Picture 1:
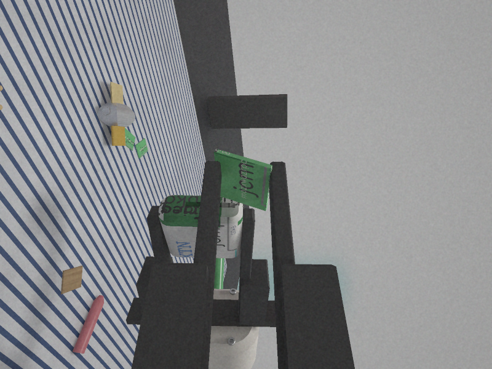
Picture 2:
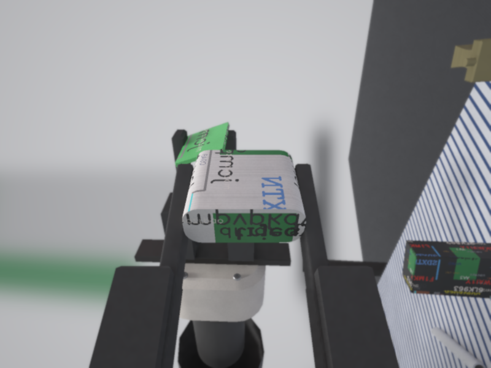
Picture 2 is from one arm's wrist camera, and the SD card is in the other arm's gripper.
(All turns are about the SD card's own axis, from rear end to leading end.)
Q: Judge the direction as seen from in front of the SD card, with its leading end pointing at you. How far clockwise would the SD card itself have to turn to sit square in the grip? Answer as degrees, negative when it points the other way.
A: 20
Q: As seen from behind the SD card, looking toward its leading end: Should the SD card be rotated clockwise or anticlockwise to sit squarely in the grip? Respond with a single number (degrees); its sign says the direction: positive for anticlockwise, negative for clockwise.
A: 20
